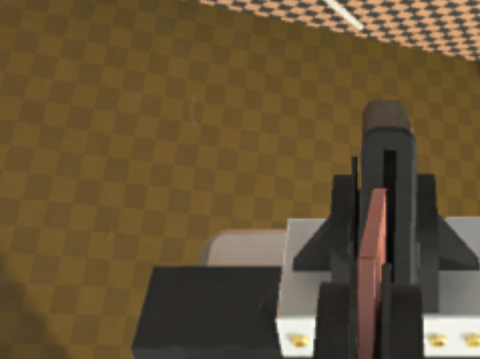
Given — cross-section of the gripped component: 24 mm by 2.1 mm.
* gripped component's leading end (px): [378, 265]
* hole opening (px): [388, 215]
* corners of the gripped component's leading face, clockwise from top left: [373, 188], [386, 188], [382, 345], [369, 345]
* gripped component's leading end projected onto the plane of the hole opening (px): [376, 222]
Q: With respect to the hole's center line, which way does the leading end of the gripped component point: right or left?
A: right
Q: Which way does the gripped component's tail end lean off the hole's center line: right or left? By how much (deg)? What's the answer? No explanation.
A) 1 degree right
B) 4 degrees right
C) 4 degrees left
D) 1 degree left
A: C
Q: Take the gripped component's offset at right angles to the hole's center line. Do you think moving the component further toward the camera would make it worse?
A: No
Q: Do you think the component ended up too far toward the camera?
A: No
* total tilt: 4 degrees
